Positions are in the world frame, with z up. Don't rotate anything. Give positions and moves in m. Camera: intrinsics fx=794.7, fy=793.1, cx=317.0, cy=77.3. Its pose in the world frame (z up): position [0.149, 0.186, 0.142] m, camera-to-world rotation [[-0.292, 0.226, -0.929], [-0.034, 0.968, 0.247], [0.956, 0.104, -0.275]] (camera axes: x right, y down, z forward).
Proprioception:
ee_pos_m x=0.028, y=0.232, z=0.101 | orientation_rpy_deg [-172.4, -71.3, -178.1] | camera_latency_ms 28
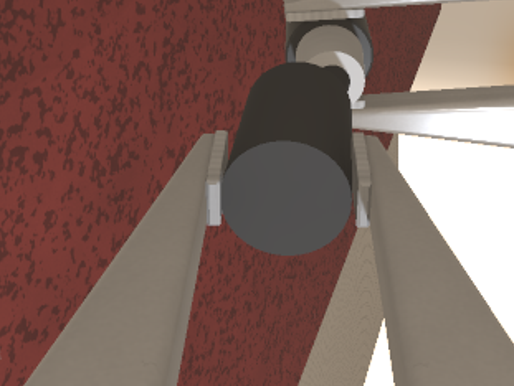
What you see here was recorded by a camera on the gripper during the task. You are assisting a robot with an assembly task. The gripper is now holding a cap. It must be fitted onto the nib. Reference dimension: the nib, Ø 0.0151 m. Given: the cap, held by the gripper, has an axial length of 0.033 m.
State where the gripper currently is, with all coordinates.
x=0.028, y=0.232, z=0.101
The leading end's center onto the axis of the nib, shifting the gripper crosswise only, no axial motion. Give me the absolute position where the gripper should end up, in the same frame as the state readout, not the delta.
x=0.026, y=0.231, z=0.108
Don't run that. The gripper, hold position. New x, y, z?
x=0.028, y=0.232, z=0.101
